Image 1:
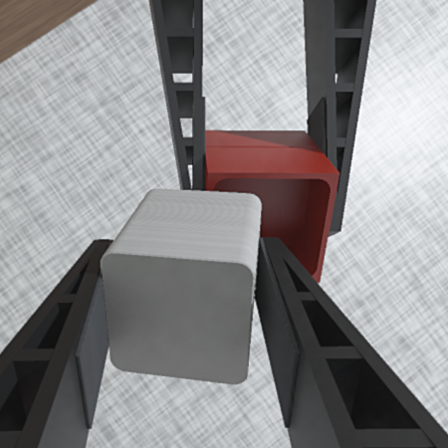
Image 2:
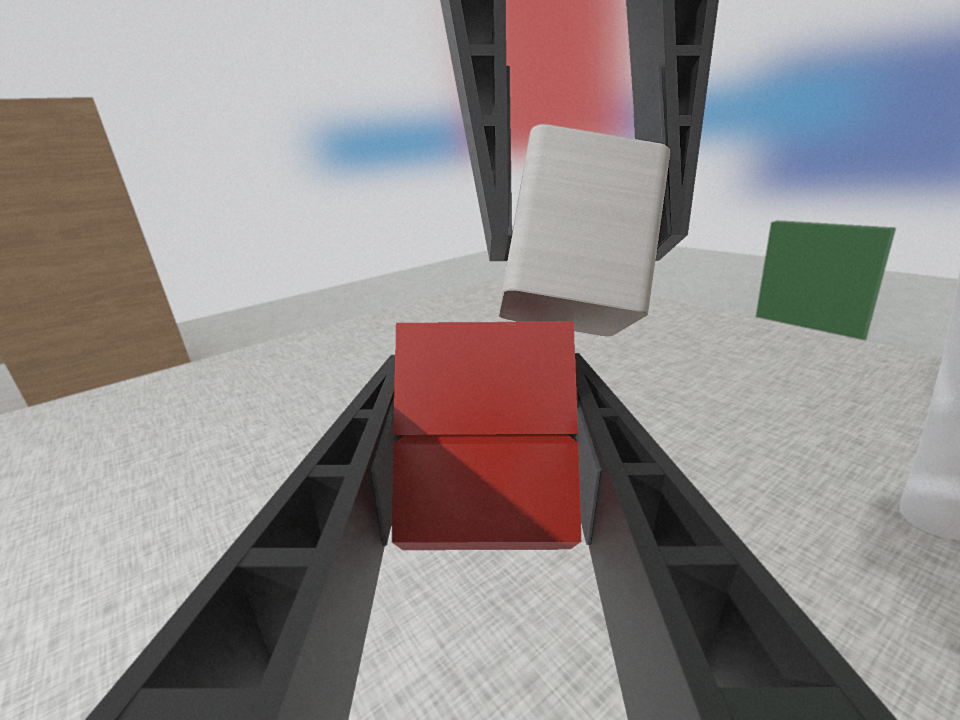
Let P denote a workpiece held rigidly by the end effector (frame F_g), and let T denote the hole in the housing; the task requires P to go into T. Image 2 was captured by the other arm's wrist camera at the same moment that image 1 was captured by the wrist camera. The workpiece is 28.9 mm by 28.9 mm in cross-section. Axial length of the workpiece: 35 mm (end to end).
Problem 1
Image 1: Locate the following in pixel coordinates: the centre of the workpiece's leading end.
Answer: x=201, y=243

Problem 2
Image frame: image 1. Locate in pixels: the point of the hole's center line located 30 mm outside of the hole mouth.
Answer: x=289, y=296

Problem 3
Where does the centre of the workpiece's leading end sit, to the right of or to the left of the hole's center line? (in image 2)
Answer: Right

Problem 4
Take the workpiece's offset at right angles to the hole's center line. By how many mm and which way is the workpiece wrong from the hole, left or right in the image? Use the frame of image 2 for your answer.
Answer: 17.5 mm right

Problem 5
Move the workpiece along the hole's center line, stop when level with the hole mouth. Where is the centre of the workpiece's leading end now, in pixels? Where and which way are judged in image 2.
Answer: x=565, y=339

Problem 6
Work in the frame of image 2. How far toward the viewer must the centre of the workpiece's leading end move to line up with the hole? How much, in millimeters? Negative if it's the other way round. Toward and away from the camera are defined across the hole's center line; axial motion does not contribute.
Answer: 2.5

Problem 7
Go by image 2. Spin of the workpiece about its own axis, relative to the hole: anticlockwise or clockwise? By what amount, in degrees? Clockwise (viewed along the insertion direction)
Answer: 1° anticlockwise

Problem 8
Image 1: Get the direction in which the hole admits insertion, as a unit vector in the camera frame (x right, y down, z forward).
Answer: [0.01, -0.49, 0.87]

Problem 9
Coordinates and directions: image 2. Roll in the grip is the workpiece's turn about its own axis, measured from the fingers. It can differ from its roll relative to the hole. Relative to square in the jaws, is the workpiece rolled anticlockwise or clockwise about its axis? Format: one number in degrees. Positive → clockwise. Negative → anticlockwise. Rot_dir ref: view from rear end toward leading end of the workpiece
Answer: 0

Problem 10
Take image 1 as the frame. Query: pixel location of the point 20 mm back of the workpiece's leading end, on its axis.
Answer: x=188, y=283

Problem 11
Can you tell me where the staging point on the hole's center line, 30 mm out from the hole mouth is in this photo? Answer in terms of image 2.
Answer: x=483, y=209

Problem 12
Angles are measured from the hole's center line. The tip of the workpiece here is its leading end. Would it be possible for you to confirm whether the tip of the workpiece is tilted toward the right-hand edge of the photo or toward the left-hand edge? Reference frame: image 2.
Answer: It is tilted toward the left-hand edge.

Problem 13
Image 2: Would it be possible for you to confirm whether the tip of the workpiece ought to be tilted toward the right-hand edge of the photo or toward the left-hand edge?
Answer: It ought to be tilted toward the right-hand edge.

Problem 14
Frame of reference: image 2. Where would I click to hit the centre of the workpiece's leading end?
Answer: x=564, y=316

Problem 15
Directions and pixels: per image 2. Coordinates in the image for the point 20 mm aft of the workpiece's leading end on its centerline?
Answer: x=577, y=230

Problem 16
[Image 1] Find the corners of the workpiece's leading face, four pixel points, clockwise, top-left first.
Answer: x=144, y=187, x=262, y=193, x=254, y=295, x=149, y=286

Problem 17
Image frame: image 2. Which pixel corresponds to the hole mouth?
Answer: x=484, y=339

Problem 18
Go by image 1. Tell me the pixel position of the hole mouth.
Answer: x=267, y=231

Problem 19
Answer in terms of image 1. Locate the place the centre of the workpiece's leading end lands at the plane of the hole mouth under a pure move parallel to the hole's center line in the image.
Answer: x=201, y=234
